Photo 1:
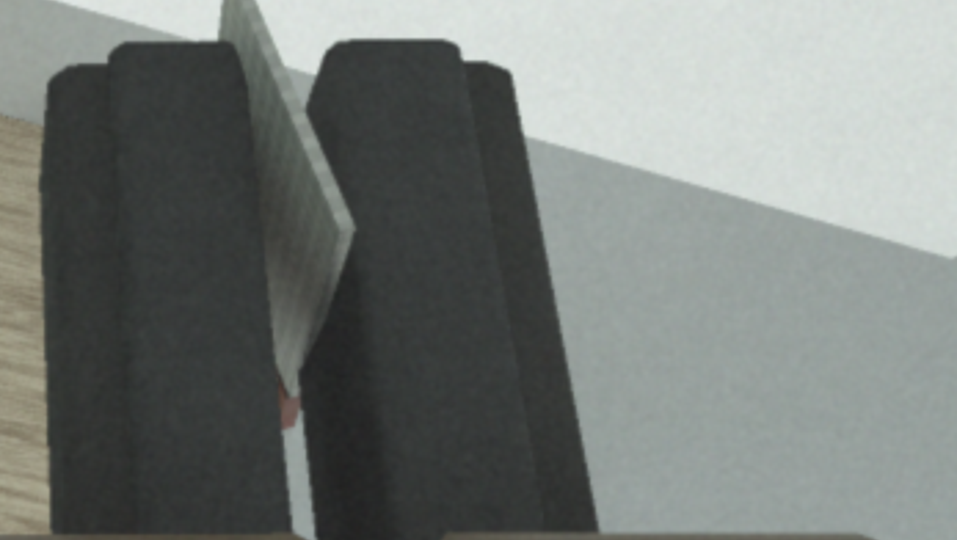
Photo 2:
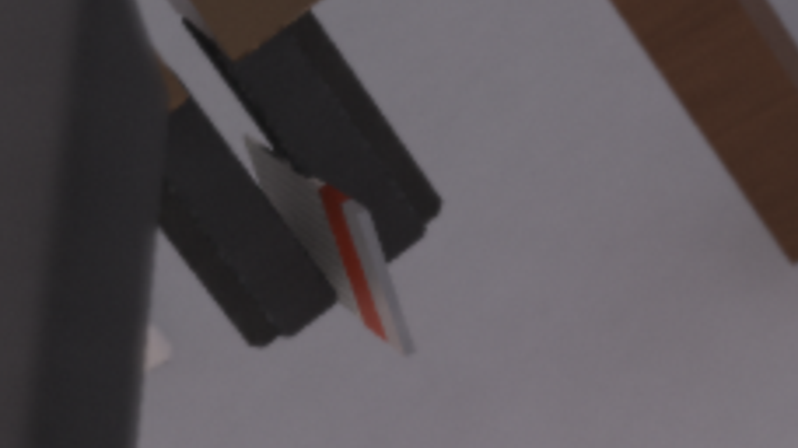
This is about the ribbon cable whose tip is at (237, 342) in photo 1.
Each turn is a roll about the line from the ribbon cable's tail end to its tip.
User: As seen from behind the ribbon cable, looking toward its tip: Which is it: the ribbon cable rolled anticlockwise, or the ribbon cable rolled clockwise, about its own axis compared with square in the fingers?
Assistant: Anticlockwise

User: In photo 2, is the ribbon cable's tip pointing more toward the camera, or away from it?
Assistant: Toward

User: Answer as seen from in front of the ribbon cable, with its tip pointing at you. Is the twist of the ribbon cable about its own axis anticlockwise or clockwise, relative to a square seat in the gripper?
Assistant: Clockwise

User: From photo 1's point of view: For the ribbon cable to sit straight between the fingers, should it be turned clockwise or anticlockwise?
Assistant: Clockwise
